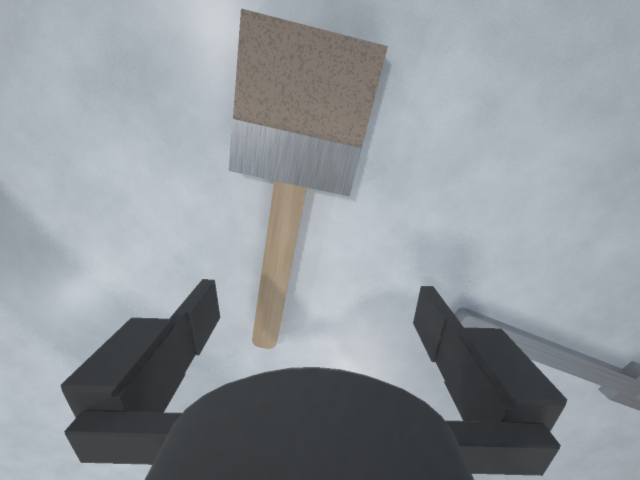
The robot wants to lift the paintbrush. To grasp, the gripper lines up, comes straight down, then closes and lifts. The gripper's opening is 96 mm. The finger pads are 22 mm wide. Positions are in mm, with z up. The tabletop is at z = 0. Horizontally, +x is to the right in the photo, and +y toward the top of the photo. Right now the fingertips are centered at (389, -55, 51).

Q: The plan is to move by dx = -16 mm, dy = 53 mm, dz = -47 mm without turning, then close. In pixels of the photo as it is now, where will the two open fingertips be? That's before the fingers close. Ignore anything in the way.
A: (207, 172) and (373, 177)

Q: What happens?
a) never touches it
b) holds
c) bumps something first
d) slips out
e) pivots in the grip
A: b

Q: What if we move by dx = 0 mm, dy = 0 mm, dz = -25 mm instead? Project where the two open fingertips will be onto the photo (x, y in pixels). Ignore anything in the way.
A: (234, 273) and (401, 278)

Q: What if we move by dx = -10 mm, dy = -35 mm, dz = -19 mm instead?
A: (223, 328) and (380, 333)

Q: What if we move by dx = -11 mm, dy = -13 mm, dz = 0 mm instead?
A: (200, 320) and (390, 326)
